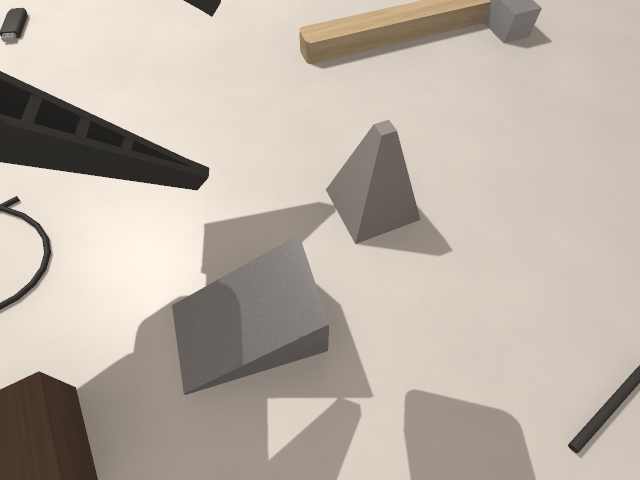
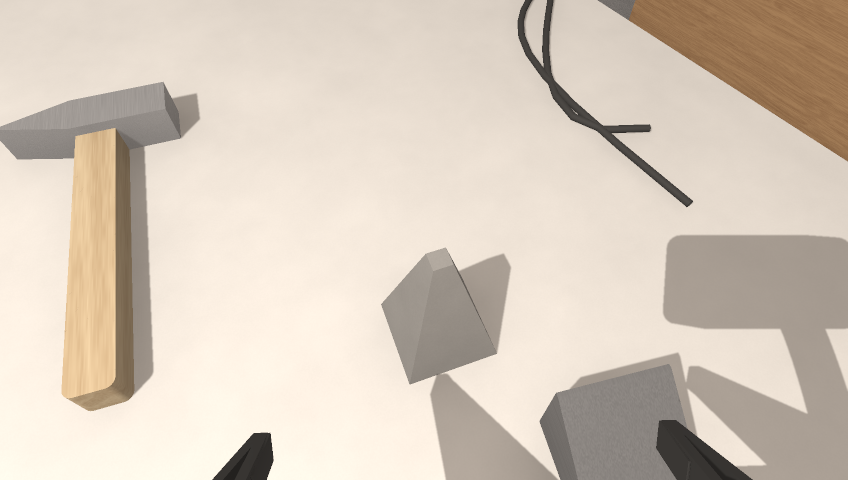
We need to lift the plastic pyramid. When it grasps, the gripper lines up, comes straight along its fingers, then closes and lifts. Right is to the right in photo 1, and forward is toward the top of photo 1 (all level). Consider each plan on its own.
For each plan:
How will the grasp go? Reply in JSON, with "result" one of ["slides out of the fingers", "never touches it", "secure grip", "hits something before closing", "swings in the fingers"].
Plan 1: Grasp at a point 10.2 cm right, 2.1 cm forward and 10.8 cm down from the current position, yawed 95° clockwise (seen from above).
{"result": "hits something before closing"}
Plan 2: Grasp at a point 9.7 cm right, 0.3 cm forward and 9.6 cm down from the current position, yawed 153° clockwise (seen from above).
{"result": "secure grip"}
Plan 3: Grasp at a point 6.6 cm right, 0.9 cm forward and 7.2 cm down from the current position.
{"result": "slides out of the fingers"}
